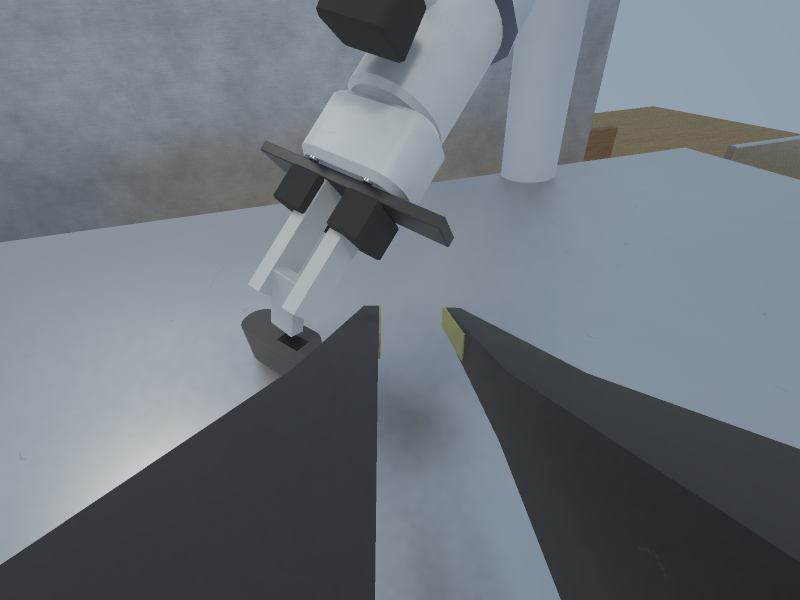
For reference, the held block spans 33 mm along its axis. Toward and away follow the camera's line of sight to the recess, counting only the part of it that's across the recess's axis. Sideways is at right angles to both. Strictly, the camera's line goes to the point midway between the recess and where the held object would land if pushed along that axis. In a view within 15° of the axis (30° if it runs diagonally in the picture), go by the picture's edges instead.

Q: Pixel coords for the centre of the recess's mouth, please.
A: (292, 340)
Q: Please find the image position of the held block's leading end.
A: (286, 327)
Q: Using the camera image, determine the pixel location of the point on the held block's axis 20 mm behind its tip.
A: (288, 296)
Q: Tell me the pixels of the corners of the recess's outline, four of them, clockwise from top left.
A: (276, 339), (288, 330), (308, 341), (296, 351)
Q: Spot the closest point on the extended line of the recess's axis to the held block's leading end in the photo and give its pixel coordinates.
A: (287, 326)
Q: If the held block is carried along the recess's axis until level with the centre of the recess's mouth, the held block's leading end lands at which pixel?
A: (291, 341)
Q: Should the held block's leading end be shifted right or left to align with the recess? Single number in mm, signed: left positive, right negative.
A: -0.8
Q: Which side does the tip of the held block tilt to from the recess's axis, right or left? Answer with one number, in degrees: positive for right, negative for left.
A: -16.5
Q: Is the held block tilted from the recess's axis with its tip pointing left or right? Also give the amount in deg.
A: 16.5° left
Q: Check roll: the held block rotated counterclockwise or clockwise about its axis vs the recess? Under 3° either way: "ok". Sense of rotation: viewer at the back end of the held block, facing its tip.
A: ok
